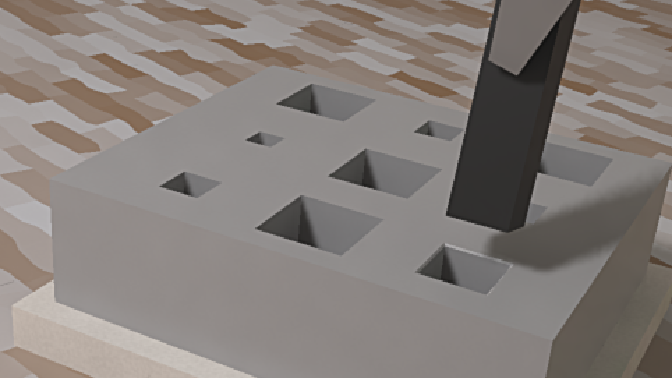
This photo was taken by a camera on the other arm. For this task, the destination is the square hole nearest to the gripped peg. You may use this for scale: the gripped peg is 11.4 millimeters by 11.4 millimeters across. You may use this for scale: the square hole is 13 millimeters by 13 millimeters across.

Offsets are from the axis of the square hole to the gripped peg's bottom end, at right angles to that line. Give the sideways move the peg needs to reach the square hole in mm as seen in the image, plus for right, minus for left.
-2.3 mm

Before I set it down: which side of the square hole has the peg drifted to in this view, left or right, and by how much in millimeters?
Right, 2.3 millimeters

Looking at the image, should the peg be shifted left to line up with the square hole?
Yes

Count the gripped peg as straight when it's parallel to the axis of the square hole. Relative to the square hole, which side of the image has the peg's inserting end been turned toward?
Left

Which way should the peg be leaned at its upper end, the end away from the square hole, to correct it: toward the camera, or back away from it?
Toward the camera

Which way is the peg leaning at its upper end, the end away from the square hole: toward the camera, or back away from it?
Back away from it

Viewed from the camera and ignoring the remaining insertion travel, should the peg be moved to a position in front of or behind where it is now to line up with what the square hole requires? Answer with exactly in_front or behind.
in_front

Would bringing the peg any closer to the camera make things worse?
No
